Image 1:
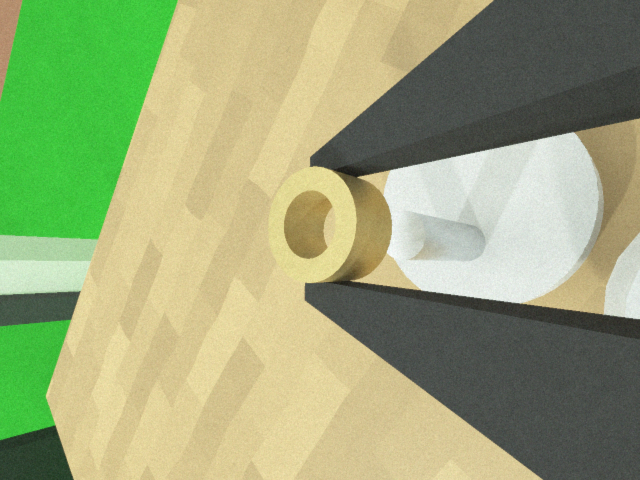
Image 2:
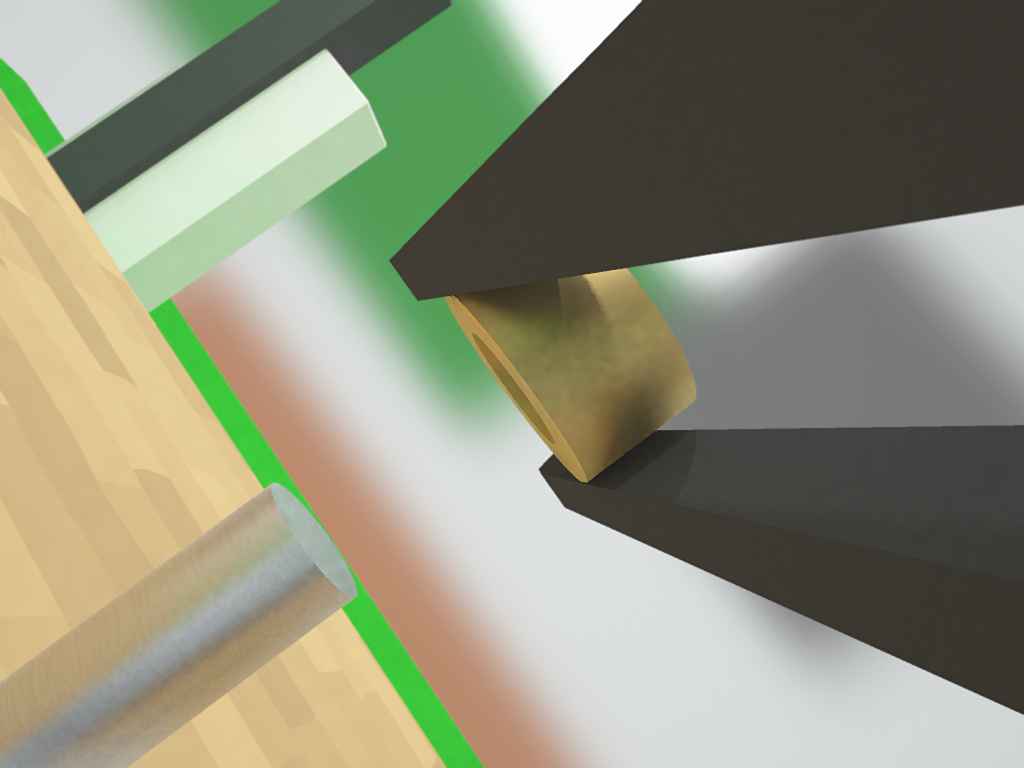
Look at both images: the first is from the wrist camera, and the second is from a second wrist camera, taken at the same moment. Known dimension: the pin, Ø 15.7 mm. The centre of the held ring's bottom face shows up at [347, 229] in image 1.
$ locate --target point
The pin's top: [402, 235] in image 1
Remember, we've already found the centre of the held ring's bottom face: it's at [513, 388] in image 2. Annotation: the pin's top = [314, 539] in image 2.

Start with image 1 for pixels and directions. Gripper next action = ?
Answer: Move the held ring 1 mm toward the viewer. Then guide it straight on.
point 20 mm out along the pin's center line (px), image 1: [368, 231]
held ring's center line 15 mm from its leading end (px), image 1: [310, 224]
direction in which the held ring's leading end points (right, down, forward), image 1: [0.63, 0.06, 0.78]
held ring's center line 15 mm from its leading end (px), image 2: [615, 313]
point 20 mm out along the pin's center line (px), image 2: [459, 432]
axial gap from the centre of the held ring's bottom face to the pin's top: 28 mm
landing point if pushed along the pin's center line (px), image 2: [314, 535]
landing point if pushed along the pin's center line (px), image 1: [398, 235]
